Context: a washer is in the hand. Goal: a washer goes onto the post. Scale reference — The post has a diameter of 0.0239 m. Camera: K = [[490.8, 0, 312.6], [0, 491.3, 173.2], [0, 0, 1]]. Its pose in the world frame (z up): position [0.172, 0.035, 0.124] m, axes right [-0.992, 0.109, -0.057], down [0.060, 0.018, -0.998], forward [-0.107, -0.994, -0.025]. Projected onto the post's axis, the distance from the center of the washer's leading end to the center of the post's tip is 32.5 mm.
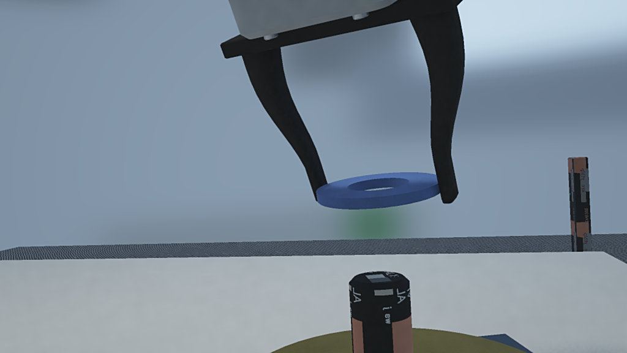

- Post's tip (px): [378, 276]
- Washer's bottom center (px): [379, 194]
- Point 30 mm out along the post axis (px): [374, 201]
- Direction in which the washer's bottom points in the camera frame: [0.12, 0.98, 0.15]
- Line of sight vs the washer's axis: 78°
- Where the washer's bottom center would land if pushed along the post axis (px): [383, 275]

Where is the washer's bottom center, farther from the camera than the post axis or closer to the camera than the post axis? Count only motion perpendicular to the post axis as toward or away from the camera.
Farther

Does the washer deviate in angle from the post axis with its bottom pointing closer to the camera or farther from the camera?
Farther

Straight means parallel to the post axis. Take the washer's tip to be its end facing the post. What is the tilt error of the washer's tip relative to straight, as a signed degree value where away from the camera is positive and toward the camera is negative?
+7°

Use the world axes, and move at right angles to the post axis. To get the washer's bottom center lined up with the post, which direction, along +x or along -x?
+x

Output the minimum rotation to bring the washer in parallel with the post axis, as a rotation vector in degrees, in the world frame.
[6, -5, 0]

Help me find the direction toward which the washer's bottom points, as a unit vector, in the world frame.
[-0.08, -0.11, -0.99]

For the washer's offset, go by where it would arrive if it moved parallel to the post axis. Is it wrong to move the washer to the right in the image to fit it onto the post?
Yes

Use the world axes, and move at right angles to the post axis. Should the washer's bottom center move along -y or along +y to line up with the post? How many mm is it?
2.2 mm +y

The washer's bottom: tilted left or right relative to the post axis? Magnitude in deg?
3° right

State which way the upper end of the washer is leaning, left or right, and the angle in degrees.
Left, 3 degrees
